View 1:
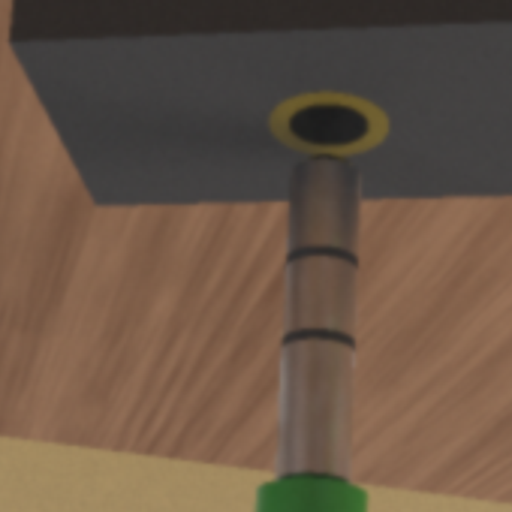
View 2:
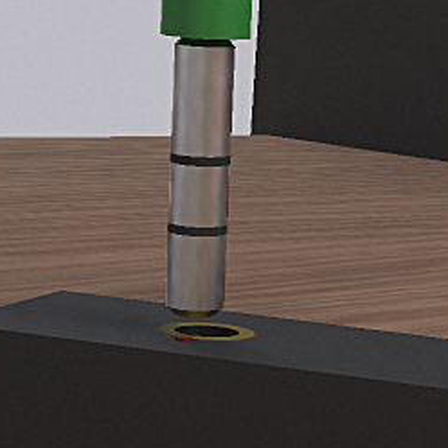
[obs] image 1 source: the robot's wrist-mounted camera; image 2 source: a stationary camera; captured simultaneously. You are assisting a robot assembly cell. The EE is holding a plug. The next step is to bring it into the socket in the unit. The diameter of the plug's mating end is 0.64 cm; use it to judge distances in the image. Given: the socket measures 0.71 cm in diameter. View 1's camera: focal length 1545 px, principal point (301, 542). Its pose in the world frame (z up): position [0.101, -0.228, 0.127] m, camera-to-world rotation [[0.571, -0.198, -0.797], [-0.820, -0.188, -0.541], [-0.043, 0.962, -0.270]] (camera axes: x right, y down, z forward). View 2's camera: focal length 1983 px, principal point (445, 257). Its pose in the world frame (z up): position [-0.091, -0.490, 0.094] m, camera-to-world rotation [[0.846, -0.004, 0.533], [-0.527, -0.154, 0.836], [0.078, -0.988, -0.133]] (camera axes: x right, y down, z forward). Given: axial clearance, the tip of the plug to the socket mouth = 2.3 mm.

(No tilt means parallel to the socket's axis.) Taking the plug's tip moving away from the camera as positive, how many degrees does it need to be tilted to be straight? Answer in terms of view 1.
3°
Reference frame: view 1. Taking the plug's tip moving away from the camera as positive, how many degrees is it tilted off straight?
-3°
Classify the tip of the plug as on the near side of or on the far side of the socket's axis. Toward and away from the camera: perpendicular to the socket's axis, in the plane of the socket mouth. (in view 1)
far side
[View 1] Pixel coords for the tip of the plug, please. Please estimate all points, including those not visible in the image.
(326, 165)
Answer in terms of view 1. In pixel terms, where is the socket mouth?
(329, 124)
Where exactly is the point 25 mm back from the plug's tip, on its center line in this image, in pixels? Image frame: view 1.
(314, 436)
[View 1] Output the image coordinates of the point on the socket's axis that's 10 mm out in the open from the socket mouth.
(324, 229)
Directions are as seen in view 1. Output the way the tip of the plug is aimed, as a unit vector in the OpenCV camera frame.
[0.04, -0.97, 0.23]
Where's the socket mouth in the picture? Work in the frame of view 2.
(207, 331)
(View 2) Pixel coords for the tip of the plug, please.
(194, 313)
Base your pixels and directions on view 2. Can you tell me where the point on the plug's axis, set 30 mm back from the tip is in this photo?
(205, 35)
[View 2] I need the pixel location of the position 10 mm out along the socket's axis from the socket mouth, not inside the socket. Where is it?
(212, 241)
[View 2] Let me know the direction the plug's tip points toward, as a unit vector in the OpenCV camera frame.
[-0.06, 0.98, 0.17]
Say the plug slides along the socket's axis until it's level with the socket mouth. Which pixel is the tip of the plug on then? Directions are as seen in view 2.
(192, 334)
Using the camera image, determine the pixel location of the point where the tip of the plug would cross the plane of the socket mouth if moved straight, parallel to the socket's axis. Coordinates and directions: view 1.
(327, 142)
